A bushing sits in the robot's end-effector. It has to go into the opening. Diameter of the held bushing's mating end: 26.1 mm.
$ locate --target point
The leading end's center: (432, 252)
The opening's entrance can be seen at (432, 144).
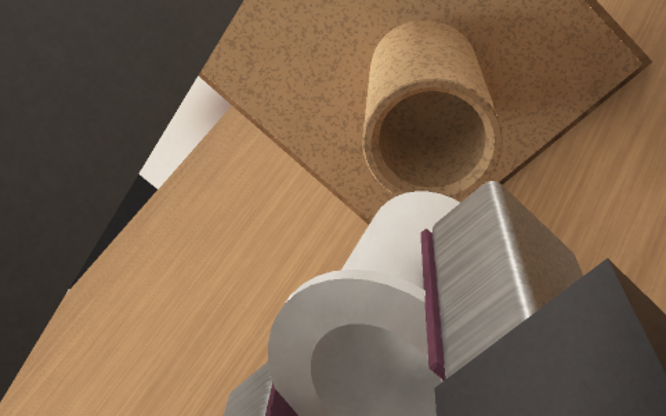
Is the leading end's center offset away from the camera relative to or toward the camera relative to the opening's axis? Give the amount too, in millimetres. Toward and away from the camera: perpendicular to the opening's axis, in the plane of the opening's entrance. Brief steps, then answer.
Leading end at (432, 252), opening at (432, 144)
Gap along the axis ≈ 37.7 mm
Pushed straight in, it lands at (423, 153)
Its miss has a component of 7.9 px away from the camera
Scale that way ≈ 3.52 px/mm
Offset = 7.9 / 3.52 = 2.2 mm
So: away, 2.2 mm
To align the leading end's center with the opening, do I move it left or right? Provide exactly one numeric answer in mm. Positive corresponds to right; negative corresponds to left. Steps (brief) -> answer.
Leading end at (432, 252), opening at (432, 144)
Gap along the axis ≈ 37.7 mm
Pushed straight in, it lands at (423, 153)
Its miss has a component of 10.3 px left
Scale that way ≈ 3.94 px/mm
Offset = 10.3 / 3.94 = 2.6 mm
So: 2.6
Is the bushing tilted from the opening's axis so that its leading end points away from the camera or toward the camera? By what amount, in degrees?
away, 5 degrees
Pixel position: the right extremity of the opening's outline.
(486, 138)
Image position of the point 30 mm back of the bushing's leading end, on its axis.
(380, 376)
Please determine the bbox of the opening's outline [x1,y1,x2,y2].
[379, 94, 486, 191]
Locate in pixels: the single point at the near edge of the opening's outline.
(427, 94)
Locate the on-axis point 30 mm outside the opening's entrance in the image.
(441, 217)
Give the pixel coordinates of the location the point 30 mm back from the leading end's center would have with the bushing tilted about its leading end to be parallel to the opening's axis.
(444, 392)
